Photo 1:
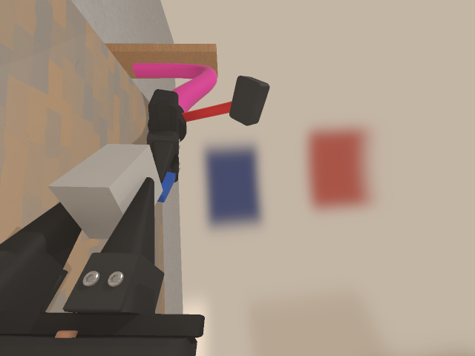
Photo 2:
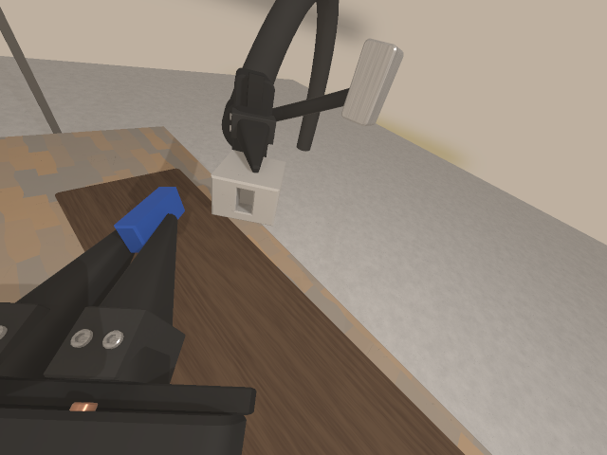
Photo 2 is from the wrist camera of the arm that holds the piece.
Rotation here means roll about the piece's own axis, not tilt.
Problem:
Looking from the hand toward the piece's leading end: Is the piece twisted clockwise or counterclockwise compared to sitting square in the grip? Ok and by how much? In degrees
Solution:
3° counterclockwise
